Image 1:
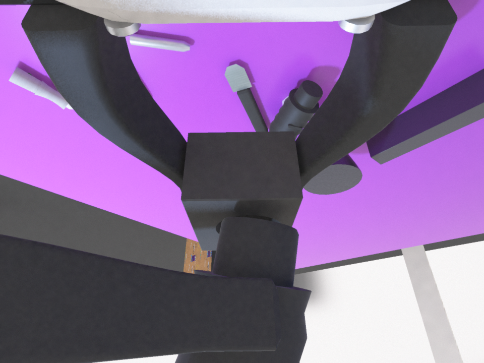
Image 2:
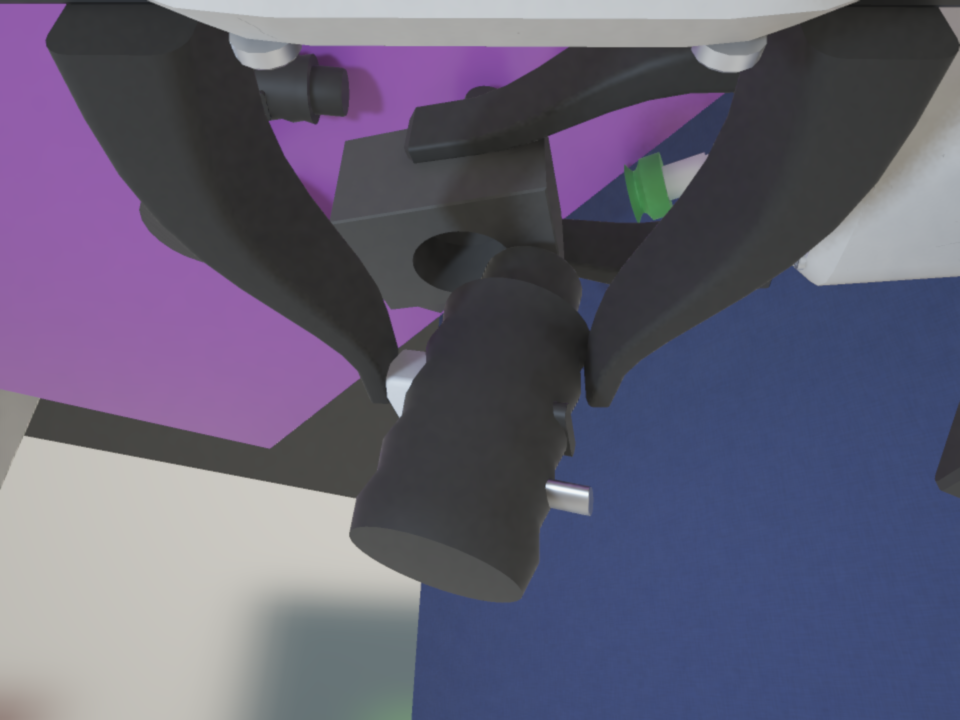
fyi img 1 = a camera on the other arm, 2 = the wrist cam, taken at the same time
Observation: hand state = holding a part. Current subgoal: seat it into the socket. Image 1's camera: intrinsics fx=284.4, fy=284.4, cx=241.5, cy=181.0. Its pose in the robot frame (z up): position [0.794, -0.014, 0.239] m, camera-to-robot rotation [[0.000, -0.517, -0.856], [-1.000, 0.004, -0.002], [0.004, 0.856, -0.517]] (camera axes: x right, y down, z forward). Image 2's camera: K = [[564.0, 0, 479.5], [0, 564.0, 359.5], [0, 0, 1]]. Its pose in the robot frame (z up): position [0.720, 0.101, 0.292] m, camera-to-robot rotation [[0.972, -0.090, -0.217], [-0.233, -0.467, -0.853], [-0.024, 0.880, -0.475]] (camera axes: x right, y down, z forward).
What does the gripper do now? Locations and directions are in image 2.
Swing the part's tail end 16° right and 7° farther from the camera, pivoting on its leading end. Shift the part 19.1 mm left and 0.8 mm farther from the camera. Then slide it straight in.

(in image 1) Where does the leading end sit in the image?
(260,225)

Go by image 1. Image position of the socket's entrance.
(249,229)

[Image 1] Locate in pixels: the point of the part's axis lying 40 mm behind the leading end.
(240,356)

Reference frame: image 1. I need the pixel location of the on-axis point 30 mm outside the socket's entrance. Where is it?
(251,308)

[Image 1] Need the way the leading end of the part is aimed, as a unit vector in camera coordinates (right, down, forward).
[0.17, -0.94, 0.29]

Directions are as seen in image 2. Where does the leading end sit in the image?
(533,282)

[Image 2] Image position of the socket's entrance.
(462,264)

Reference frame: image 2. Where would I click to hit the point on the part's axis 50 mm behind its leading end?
(476,444)

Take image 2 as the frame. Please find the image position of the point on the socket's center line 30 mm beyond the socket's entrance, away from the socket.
(458,362)

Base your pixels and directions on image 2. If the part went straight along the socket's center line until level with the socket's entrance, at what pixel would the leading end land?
(533,263)

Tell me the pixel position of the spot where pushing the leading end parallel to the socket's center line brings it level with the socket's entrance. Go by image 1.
(259,209)

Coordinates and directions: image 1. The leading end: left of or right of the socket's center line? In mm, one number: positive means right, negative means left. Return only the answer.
4.2

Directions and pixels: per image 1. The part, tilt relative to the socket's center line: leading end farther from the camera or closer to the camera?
closer

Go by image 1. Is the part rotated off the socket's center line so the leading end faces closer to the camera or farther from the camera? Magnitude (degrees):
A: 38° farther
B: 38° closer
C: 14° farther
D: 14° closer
D
